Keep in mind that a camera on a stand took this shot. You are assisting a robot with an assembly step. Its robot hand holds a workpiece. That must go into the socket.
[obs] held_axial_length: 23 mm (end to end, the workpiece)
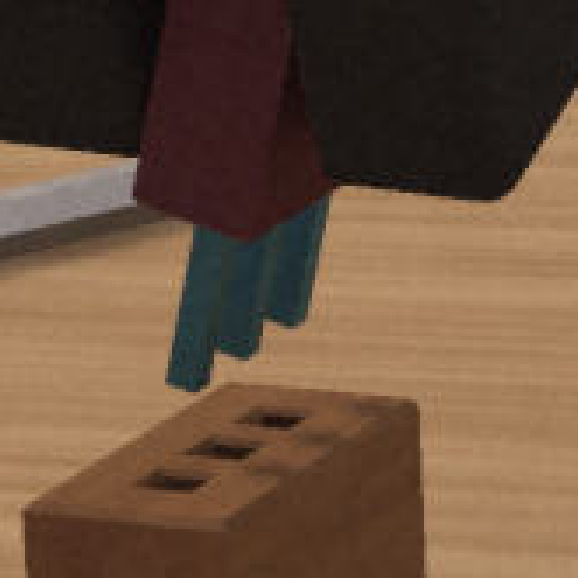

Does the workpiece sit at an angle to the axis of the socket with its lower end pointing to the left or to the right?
left
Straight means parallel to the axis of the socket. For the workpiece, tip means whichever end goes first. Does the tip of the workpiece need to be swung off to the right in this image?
Yes.
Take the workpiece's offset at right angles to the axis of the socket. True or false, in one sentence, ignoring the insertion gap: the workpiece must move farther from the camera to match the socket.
False, it must not move farther from the camera.
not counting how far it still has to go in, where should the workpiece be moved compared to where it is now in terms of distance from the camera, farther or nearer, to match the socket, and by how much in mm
nearer, 3.0 mm
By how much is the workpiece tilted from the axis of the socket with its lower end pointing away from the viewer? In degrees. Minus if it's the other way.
8
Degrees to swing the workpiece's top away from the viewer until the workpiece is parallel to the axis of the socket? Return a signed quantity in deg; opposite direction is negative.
8
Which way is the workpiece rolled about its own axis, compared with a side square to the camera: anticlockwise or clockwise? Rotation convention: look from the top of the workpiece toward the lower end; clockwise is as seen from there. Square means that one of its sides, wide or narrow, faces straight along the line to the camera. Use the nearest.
clockwise
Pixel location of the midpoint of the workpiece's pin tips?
(236, 351)
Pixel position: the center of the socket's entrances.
(225, 448)
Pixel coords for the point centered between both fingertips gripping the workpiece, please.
(296, 82)
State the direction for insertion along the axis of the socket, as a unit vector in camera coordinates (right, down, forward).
[0.02, 0.95, 0.32]
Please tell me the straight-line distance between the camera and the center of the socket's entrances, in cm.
25.4 cm
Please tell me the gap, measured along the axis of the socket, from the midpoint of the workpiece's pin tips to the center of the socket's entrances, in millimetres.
3.7
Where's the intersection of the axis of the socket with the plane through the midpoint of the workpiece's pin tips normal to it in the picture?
(221, 370)
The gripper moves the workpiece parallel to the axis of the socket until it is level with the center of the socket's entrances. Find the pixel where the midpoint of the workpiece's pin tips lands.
(240, 428)
